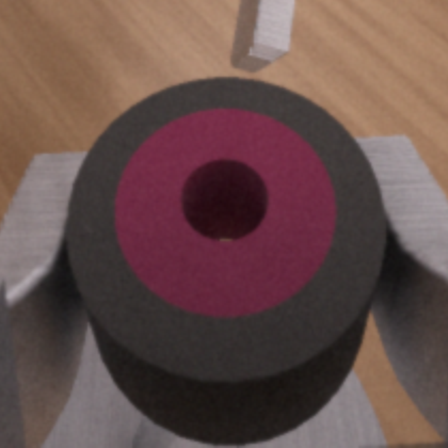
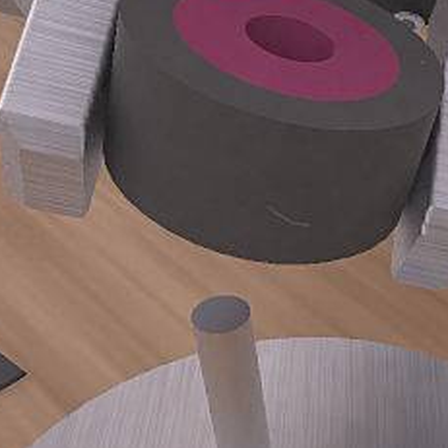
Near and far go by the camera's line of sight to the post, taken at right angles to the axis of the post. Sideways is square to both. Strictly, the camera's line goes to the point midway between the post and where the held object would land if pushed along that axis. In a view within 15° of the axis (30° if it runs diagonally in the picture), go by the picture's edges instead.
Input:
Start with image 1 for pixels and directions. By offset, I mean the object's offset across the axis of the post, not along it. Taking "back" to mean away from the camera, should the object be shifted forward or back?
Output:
back
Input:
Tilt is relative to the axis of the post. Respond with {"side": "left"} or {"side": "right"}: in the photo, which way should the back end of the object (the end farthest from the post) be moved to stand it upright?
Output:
{"side": "right"}
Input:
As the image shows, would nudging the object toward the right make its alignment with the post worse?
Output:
No
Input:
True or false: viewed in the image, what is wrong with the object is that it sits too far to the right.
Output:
False
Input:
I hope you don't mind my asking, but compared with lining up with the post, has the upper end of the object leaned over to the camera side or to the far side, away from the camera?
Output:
Camera side
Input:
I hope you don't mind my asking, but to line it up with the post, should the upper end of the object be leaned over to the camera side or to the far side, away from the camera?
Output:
Far side
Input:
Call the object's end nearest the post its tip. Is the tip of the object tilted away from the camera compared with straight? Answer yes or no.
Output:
yes
